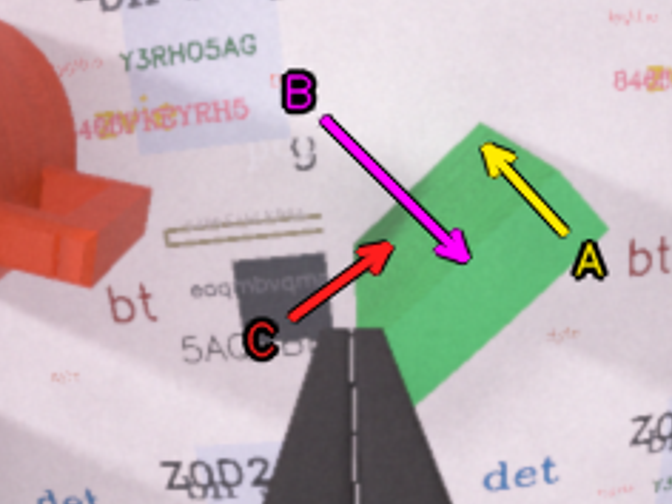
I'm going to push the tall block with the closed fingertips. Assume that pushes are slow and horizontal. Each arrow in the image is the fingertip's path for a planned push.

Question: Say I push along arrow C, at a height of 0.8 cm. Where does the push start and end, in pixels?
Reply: From (293, 316) to (386, 247)

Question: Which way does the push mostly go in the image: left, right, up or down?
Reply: right

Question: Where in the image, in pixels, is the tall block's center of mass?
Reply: (454, 238)

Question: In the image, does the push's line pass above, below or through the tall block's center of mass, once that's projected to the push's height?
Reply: Through it

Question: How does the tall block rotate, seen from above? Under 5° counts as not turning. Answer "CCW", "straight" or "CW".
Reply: straight
